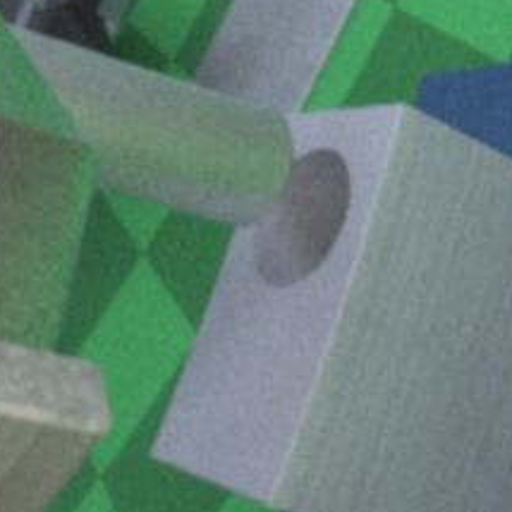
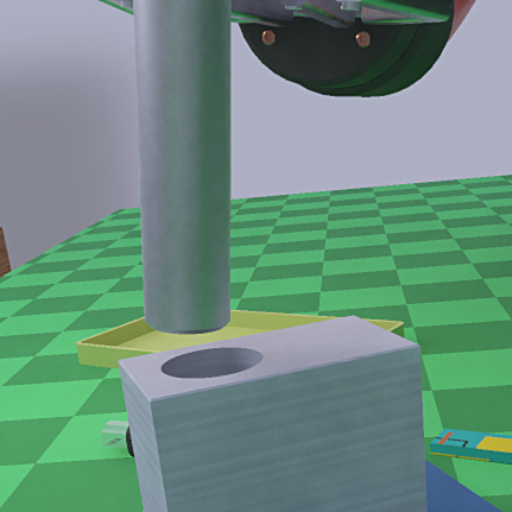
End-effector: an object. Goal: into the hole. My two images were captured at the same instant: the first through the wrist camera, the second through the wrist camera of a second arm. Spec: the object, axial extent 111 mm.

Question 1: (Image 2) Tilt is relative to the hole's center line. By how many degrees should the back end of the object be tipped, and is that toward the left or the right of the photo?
7°, toward the left.
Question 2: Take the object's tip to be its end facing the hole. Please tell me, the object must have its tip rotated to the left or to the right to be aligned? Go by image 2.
To the right.
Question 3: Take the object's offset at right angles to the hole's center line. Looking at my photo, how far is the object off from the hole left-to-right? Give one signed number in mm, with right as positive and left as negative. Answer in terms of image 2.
-5 mm
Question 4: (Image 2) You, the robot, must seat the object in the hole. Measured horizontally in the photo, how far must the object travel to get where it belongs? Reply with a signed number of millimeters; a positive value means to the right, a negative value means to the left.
+5 mm
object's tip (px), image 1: [263, 170]
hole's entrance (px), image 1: [300, 217]
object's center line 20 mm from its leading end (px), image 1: [170, 143]
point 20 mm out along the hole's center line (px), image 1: [217, 180]
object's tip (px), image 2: [187, 324]
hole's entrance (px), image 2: [212, 362]
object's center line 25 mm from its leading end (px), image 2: [186, 226]
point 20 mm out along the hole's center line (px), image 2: [202, 287]
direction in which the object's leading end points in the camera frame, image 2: [-0.03, 0.93, 0.36]
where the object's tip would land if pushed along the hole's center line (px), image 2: [193, 366]
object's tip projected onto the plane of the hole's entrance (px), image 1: [308, 190]
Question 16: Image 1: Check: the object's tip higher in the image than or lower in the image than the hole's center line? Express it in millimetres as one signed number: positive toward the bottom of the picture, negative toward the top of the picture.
-5
